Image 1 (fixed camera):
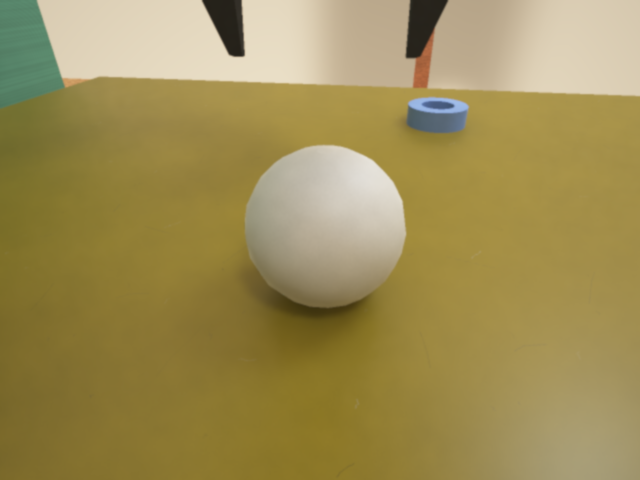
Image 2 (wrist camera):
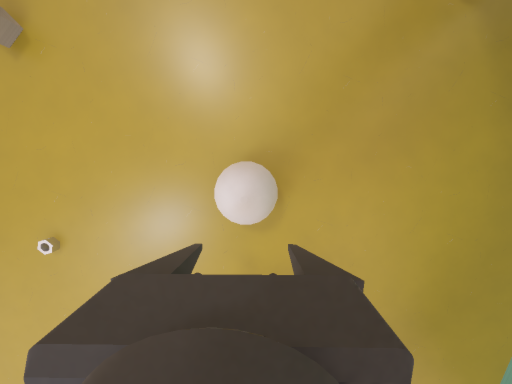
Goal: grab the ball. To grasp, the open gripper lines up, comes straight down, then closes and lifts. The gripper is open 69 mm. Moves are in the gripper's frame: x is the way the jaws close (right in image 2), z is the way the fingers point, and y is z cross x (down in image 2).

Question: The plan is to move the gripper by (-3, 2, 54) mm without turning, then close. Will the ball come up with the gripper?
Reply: No
